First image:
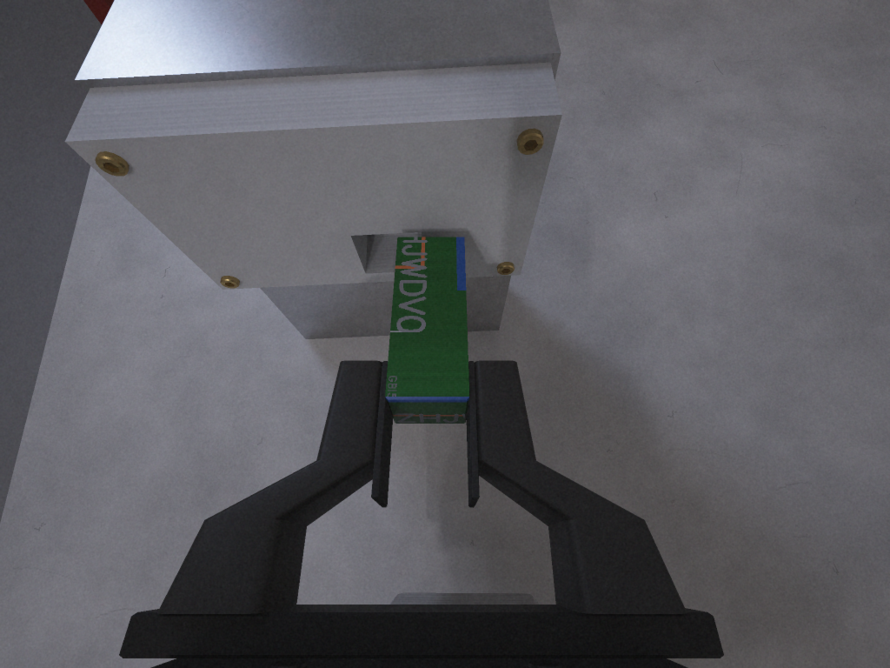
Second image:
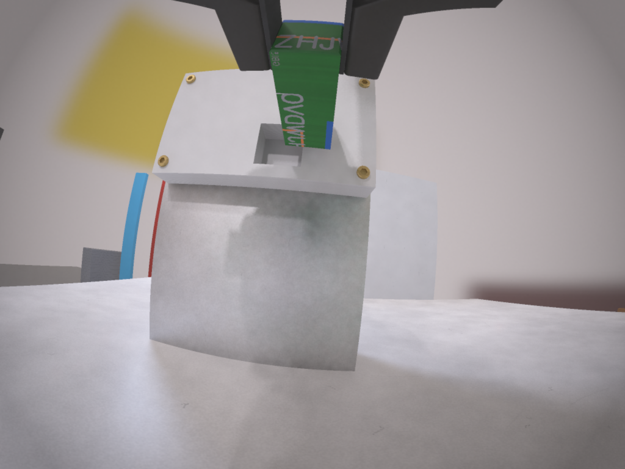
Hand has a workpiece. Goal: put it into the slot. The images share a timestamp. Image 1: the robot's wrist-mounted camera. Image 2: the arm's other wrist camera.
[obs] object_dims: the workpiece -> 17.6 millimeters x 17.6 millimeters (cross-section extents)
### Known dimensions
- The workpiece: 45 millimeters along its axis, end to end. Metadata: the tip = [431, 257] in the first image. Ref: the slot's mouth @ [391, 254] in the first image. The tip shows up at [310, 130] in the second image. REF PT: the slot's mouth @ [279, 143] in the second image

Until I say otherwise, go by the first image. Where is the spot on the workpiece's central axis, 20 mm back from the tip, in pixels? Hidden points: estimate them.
[430, 317]

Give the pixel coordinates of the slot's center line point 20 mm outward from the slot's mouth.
[390, 314]

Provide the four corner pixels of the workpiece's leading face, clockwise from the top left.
[399, 236], [462, 236], [460, 275], [405, 275]

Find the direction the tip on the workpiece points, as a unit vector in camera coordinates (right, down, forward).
[0.00, -0.87, 0.49]

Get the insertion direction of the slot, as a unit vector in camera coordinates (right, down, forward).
[-0.04, -0.91, 0.40]

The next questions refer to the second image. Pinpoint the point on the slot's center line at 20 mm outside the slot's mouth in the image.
[274, 117]

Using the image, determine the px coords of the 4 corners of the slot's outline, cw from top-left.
[260, 123], [305, 125], [300, 166], [253, 163]

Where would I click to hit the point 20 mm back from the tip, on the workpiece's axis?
[310, 95]

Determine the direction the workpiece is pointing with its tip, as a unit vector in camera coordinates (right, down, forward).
[0.00, 0.23, 0.97]

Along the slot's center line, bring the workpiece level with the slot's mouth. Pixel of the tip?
[310, 136]

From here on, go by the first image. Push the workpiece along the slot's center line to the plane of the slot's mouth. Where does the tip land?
[431, 242]

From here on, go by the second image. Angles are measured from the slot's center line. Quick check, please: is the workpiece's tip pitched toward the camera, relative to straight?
Yes

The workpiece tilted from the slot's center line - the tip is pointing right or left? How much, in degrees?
1° right

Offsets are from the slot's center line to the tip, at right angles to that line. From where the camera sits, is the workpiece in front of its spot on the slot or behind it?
behind

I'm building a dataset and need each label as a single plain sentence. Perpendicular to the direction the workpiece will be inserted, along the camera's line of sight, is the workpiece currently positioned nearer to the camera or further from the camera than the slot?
It is positioned further from the camera.
